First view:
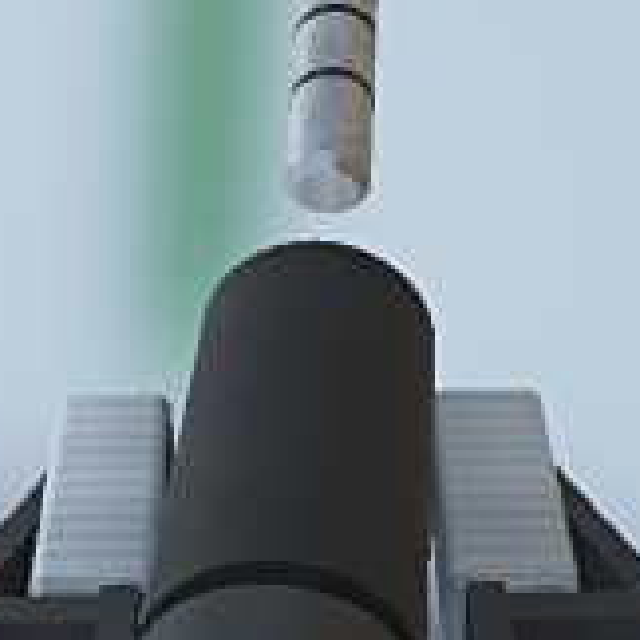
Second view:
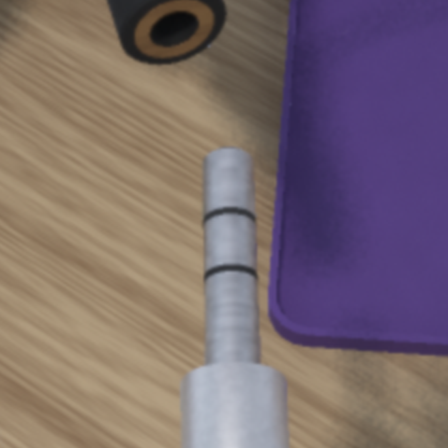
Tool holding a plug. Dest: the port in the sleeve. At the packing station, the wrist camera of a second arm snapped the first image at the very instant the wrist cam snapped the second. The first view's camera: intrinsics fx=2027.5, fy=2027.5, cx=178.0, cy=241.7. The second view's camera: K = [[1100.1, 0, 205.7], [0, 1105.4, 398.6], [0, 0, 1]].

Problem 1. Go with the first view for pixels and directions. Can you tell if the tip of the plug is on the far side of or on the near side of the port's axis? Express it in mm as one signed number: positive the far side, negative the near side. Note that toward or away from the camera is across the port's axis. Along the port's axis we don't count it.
1.1
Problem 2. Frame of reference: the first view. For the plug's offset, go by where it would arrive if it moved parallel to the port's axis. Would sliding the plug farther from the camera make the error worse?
Yes
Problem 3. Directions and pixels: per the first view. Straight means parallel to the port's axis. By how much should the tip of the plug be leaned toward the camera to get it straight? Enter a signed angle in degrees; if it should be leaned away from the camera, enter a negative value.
15°
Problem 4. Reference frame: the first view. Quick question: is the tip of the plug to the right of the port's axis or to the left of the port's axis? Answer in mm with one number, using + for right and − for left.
-0.6
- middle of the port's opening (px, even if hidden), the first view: (318, 337)
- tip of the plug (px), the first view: (326, 192)
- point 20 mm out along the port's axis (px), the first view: (335, 185)
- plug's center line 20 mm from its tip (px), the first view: (337, 15)
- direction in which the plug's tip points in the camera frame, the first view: [-0.09, 0.71, -0.70]
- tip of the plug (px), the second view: (227, 156)
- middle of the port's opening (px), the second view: (174, 29)
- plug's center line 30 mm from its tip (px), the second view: (233, 383)
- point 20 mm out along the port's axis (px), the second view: (217, 155)
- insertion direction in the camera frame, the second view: [-0.28, -0.90, 0.34]
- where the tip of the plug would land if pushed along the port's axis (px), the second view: (181, 23)
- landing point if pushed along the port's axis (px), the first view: (306, 351)
